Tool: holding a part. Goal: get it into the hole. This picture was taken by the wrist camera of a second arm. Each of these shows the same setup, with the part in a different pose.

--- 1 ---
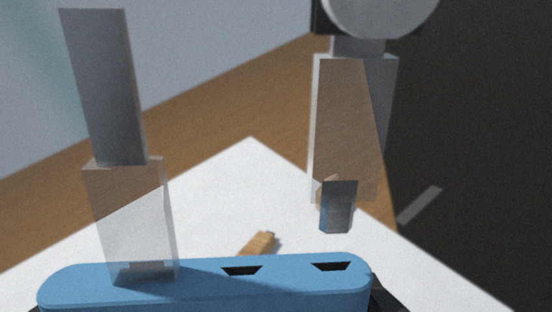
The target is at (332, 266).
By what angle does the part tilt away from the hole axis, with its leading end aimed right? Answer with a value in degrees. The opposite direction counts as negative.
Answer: 0
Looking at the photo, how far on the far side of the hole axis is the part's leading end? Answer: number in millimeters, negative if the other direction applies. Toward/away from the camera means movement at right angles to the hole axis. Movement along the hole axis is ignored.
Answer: 0
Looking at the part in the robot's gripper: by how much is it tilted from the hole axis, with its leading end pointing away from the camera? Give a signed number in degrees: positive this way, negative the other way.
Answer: 0
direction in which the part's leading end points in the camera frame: [-0.01, 0.90, 0.44]
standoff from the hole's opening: 9 mm

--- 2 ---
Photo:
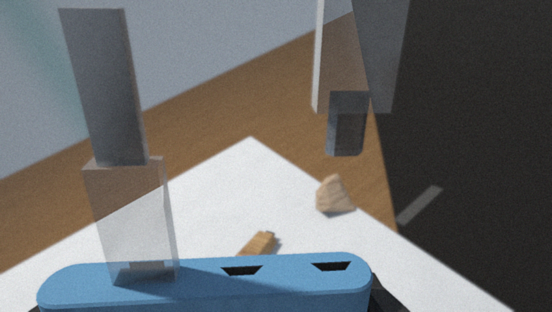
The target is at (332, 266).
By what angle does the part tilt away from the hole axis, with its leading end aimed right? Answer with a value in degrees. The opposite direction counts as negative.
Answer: 0
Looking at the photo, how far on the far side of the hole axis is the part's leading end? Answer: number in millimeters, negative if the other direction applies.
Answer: 0
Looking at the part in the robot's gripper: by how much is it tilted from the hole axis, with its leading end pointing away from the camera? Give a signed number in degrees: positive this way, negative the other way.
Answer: 0
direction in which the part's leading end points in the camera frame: [-0.01, 0.90, 0.43]
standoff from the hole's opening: 27 mm

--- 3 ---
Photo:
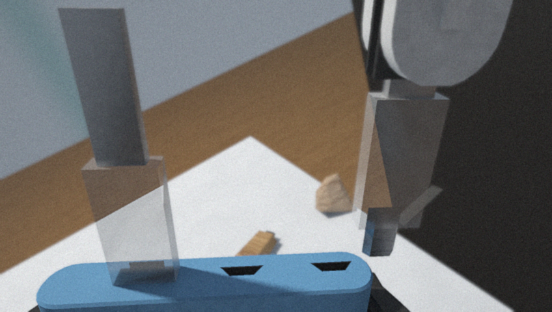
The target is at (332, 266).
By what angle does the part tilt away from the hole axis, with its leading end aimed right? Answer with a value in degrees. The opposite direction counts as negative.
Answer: 0
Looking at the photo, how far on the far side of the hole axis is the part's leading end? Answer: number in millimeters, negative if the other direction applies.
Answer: 4
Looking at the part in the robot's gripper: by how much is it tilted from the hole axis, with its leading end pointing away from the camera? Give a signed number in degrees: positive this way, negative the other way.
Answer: 0
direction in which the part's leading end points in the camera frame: [-0.01, 0.90, 0.43]
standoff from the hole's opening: 3 mm

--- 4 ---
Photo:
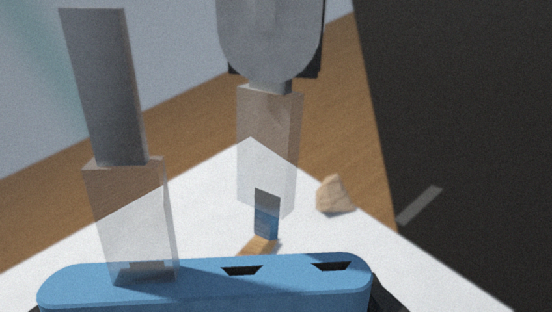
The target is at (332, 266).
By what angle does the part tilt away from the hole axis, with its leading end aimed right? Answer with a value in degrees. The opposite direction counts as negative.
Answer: -2
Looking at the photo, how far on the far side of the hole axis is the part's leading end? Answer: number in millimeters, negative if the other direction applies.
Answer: 7
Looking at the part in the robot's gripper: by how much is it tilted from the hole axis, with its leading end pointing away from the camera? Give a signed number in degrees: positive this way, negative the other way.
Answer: 0
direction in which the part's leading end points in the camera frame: [-0.05, 0.90, 0.43]
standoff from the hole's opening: 2 mm

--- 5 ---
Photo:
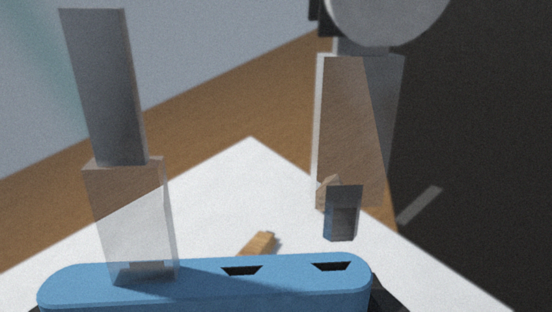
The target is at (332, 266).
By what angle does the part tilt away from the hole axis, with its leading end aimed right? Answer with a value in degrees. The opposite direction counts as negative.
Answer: 1
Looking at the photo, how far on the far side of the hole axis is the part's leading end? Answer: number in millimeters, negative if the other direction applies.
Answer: -3
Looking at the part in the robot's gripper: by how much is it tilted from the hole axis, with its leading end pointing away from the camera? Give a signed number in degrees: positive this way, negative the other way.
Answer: -3
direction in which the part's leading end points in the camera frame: [-0.01, 0.92, 0.39]
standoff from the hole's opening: 10 mm

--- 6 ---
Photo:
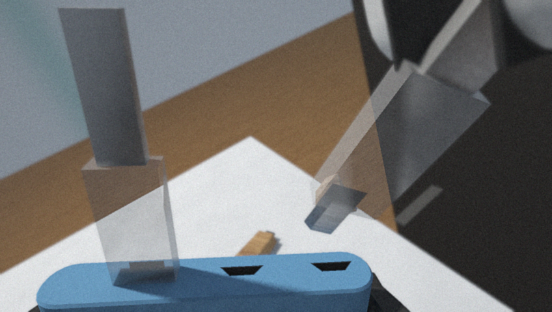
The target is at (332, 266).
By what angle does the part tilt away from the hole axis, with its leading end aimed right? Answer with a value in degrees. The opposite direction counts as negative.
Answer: -25
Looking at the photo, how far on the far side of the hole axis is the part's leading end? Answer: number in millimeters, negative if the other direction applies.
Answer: -4
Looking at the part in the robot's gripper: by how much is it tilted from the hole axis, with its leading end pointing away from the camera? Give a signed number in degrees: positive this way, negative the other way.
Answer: 11
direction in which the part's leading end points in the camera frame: [-0.38, 0.69, 0.62]
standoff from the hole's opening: 12 mm

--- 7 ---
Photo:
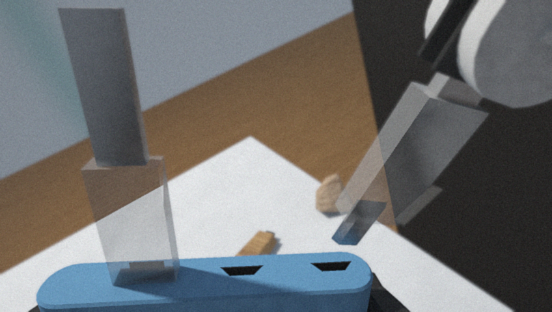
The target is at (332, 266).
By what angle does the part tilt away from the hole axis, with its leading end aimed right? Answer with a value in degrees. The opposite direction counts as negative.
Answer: -21
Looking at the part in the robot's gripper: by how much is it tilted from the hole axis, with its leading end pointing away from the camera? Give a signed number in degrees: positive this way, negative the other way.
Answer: 4
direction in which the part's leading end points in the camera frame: [-0.34, 0.77, 0.54]
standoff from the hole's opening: 7 mm

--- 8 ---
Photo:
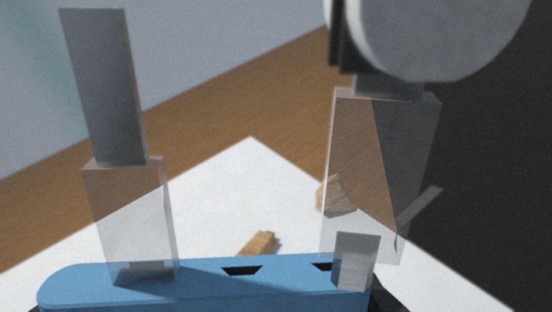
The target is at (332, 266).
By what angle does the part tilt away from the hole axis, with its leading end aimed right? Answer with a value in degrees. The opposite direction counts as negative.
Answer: -1
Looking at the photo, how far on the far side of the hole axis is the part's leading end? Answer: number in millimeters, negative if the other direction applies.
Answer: -12
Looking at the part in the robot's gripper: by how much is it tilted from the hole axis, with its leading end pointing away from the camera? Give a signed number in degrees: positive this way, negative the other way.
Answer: 2
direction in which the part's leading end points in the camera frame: [-0.02, 0.88, 0.47]
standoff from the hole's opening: 7 mm
